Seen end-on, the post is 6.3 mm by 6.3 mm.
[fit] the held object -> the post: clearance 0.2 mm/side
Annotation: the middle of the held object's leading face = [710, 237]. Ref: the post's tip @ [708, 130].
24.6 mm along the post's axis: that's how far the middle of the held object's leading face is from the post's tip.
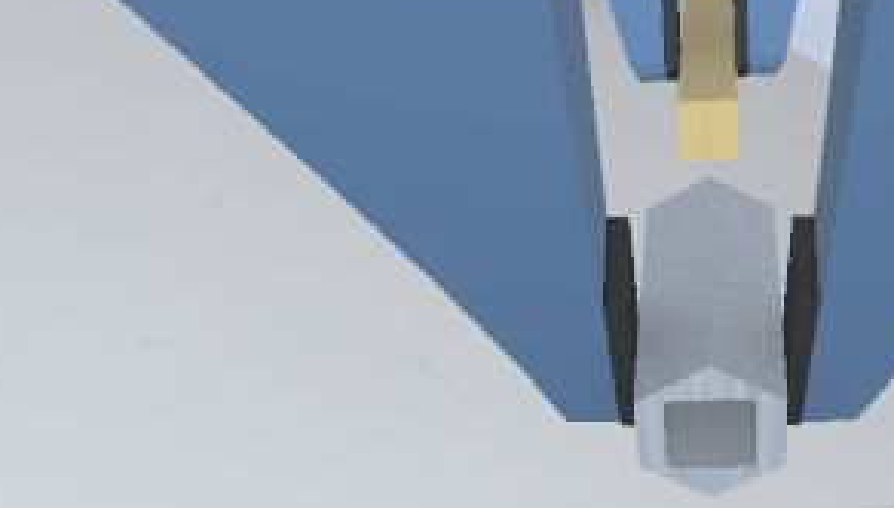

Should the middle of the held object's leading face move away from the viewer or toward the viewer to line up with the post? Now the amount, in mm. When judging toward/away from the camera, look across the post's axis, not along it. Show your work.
Leading end at [710, 237], post at [708, 130]
Gap along the axis ≈ 24.6 mm
Pushed straight on, it lands at [710, 143]
Its miss has a component of 13.0 px away from the viewer
Scale that way ≈ 9.22 px/mm
Offset = 13.0 / 9.22 = 1.4 mm
Final answer: Toward, 1.4 mm
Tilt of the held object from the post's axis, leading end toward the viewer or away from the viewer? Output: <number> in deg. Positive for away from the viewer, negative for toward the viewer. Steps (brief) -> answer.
Leading end at [710, 237]
20 mm back along its center line: [710, 380]
If it were straight, that would be at [710, 344]
The difference has a component of 37.8 px away from the viewer
At about 11.39 px/mm, that's 37.8 / 11.39 = 3.3 mm
Its tail end leans asin(3.3 / 20) = 9° that way, so its leading end points toward the viewer
Final answer: -9
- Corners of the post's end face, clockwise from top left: [676, 102], [737, 99], [739, 157], [680, 161]
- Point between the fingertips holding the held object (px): [710, 386]
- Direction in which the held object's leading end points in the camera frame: [0.03, -0.68, 0.73]
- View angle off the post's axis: 19°
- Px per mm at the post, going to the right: 9.5
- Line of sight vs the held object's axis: 33°
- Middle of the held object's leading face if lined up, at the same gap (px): [708, 223]
